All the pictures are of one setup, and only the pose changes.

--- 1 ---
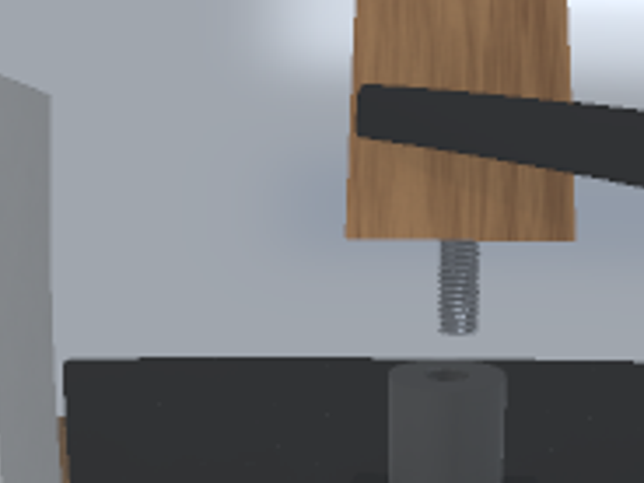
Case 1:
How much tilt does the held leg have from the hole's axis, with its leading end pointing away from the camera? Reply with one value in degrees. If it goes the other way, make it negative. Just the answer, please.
0
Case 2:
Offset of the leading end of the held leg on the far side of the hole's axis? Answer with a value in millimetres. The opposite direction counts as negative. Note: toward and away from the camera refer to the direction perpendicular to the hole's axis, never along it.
-4
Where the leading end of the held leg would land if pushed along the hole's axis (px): [457, 381]

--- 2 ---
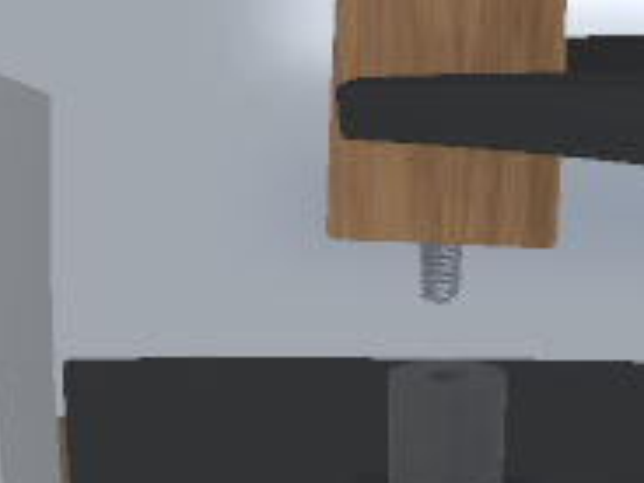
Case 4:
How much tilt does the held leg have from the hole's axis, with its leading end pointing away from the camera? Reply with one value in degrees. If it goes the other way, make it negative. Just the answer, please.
17
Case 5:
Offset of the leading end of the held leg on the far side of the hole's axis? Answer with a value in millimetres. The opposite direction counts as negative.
0
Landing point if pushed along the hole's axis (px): [438, 375]

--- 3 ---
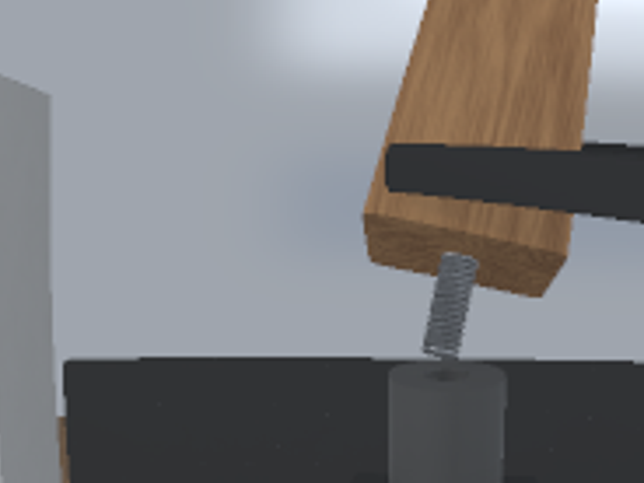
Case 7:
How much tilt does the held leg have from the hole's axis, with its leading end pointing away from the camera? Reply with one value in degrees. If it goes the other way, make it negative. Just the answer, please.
-24
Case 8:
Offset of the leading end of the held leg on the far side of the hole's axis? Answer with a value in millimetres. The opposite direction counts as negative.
1
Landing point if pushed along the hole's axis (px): [439, 373]
